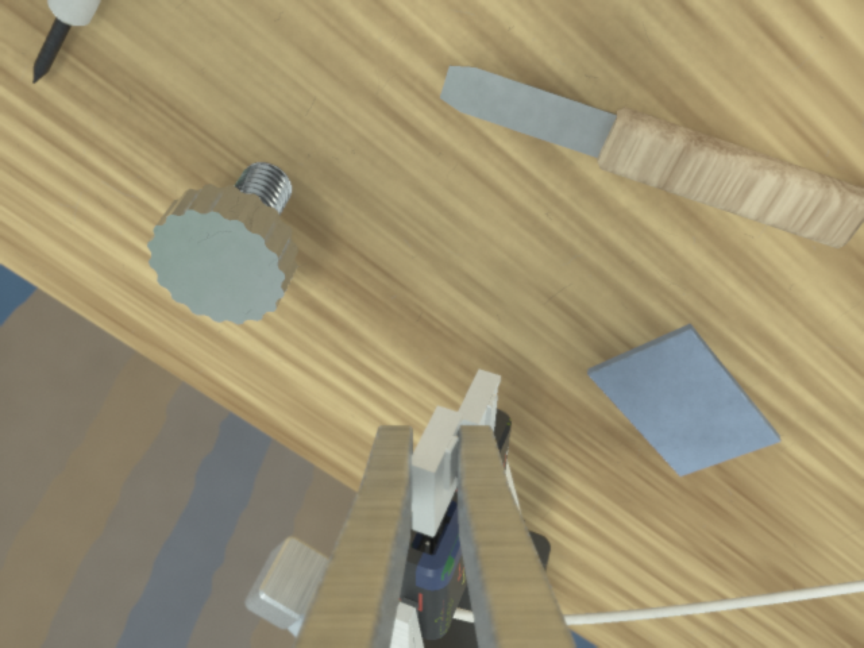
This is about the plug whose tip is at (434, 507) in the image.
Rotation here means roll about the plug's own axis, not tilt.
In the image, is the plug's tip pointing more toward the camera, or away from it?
Away

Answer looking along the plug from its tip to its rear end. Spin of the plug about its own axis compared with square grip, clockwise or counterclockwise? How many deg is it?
22° counterclockwise
